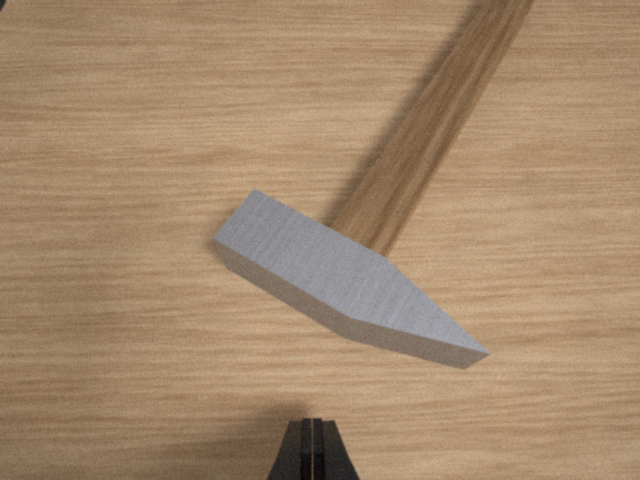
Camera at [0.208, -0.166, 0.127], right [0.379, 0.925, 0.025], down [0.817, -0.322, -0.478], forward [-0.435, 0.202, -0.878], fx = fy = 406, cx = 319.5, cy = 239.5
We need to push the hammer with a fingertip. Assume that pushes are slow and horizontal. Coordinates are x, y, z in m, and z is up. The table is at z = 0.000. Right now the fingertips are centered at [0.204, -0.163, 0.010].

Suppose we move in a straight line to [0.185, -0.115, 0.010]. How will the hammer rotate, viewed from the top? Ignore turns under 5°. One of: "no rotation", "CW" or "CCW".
CCW

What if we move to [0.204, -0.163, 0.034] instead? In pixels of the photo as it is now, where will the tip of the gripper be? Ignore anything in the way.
[312, 433]

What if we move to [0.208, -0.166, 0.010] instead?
[305, 460]
